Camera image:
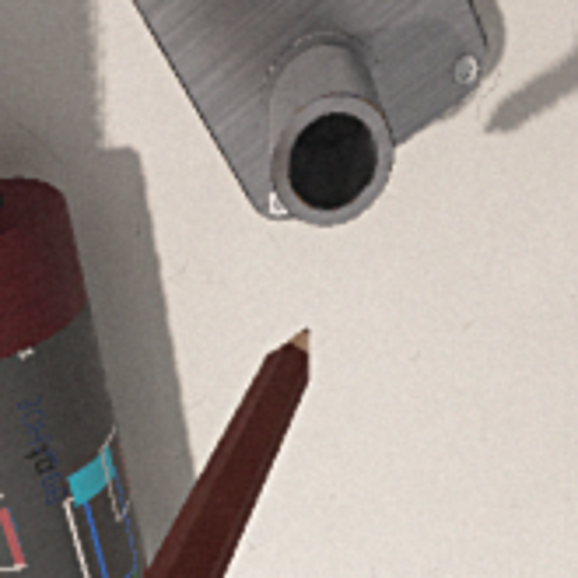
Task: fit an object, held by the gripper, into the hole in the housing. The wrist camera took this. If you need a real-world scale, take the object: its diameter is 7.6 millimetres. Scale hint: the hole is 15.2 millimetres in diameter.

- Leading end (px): (306, 329)
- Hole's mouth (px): (332, 163)
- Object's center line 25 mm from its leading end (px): (280, 383)
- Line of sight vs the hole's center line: 16°
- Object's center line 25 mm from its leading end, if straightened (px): (313, 401)
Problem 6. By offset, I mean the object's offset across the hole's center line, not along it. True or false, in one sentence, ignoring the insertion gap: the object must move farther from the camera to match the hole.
False, it must not move farther from the camera.
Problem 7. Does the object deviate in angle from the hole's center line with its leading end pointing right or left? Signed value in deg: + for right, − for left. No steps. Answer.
10
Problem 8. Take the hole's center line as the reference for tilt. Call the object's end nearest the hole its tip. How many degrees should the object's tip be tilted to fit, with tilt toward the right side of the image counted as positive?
-10°
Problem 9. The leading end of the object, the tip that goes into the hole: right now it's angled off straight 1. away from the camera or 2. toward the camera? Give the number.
1
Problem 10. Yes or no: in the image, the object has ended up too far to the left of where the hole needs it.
Yes
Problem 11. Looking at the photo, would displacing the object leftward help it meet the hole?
No
